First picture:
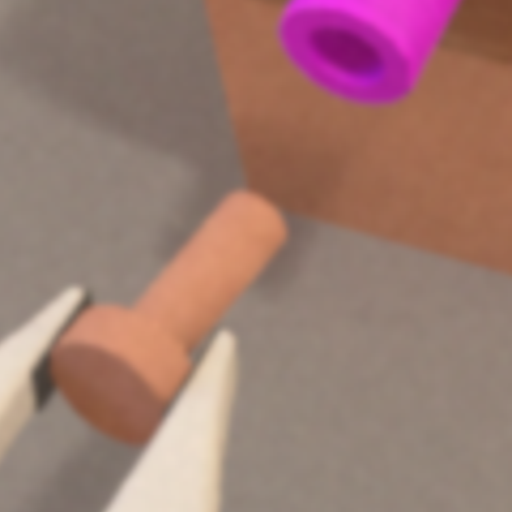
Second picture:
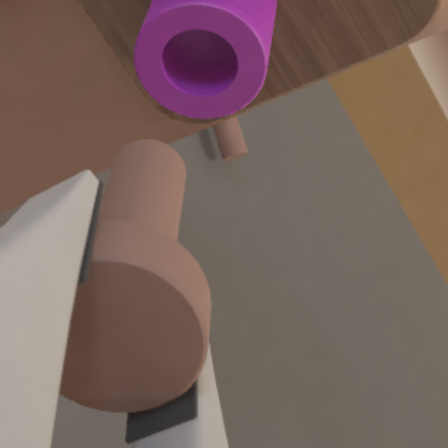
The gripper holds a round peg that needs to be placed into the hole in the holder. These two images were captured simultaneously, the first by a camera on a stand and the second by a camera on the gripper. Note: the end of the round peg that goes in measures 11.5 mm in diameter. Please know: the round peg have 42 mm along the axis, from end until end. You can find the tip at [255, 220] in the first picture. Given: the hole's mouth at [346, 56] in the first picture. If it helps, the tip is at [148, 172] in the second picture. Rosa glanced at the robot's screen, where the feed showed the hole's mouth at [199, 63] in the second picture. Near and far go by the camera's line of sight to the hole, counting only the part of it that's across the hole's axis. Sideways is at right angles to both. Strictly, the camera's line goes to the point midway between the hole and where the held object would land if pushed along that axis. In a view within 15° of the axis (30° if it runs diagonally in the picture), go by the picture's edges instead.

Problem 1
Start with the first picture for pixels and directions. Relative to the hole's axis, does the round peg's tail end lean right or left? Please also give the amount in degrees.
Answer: left, 10°
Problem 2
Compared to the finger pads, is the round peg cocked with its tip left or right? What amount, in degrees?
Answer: right, 6°
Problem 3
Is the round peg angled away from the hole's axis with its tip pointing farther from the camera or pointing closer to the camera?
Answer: farther
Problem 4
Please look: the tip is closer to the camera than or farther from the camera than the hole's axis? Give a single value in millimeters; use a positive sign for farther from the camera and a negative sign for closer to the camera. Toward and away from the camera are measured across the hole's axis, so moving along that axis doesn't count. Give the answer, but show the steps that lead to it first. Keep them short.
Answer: The first picture: tip at [255, 220], hole at [346, 56]
The second picture: tip at [148, 172], hole at [199, 63]
Let g be the gap along the axis, d the offset away from the first picture's camera, and s the offset to the right in the first picture
s ≈ -0.2 mm
In the first picture it looks 30.2 mm out along the axis: 0.83 g + 0.55 d = 30.2
In the second picture it looks -3.1 mm across the axis (right is positive): -0.94 d + 0.34 s = -3.1
Solving: g = 34.2 mm, d = 3.2 mm
=> 3.2
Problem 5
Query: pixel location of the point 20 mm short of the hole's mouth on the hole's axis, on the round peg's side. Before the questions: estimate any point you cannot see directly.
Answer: [297, 145]
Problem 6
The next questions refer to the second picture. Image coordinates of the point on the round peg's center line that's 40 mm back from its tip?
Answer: [113, 329]
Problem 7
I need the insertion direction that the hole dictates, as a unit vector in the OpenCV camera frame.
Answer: [0.22, -0.55, 0.80]
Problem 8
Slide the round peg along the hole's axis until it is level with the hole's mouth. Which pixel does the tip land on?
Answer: [182, 63]
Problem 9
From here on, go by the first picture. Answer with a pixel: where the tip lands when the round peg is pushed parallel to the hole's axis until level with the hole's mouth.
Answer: [339, 64]
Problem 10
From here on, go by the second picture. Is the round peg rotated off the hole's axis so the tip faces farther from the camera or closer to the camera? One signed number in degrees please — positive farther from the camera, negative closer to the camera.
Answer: 11
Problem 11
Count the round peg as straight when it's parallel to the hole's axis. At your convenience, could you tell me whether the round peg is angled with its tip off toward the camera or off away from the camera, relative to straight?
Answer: Away
